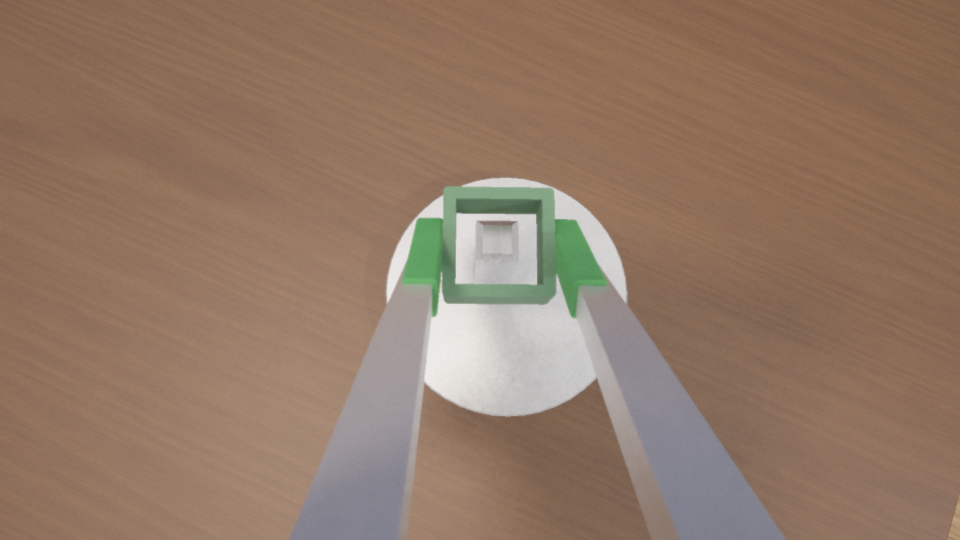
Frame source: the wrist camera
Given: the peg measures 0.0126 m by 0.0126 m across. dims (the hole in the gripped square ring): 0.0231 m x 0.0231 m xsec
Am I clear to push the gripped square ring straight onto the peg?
Not yet. Move the gripped square ring 4.8 mm up in the image. Then push it straight on.
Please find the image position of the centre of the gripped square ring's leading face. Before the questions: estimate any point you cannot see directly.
x=496, y=252
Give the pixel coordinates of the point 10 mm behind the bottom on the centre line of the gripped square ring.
x=498, y=244
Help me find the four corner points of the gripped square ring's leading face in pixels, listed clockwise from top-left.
x=445, y=202, x=547, y=203, x=549, y=304, x=443, y=304
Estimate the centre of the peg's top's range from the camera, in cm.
17.5 cm
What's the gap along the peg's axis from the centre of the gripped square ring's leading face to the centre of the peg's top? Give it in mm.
Can't tell exactly from nearly end-on: probably 0 to 13 mm. A look from the side would settle it.
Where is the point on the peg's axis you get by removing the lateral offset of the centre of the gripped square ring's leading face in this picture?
x=498, y=236
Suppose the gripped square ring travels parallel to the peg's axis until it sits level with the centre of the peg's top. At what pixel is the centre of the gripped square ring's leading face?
x=495, y=255
